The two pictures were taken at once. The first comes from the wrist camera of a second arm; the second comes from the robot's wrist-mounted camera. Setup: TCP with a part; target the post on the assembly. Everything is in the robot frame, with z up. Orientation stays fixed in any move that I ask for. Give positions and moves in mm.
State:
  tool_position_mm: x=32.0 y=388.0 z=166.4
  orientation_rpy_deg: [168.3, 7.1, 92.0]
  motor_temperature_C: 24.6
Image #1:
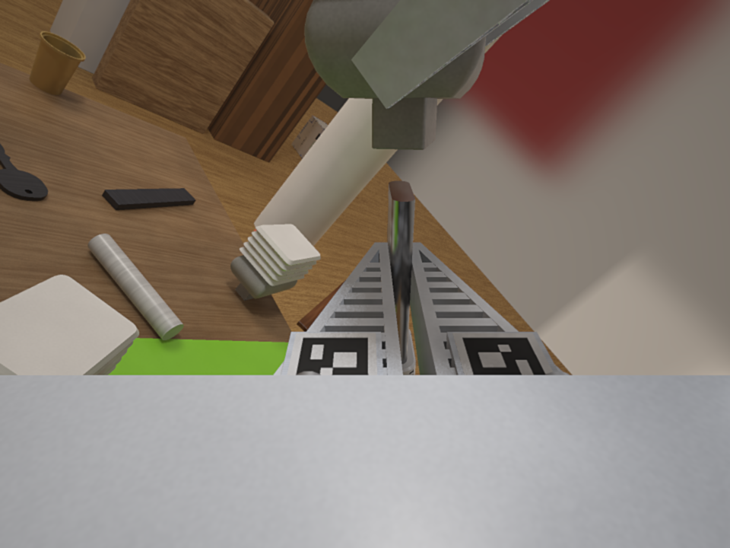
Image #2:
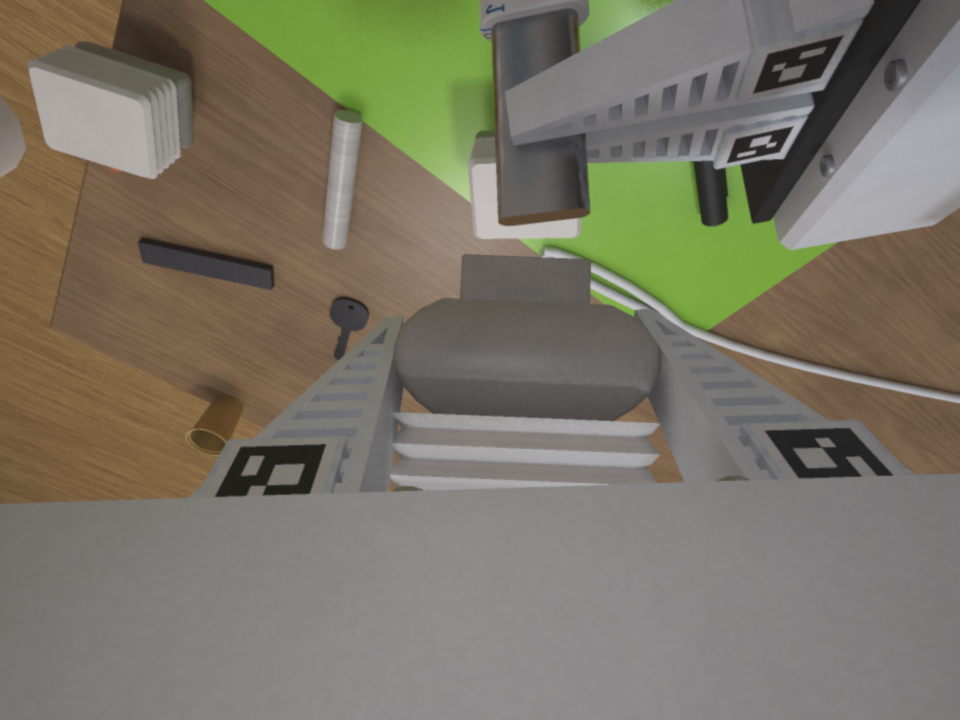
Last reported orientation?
[168.3, 7.1, 92.0]
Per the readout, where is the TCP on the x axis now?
32.0 mm
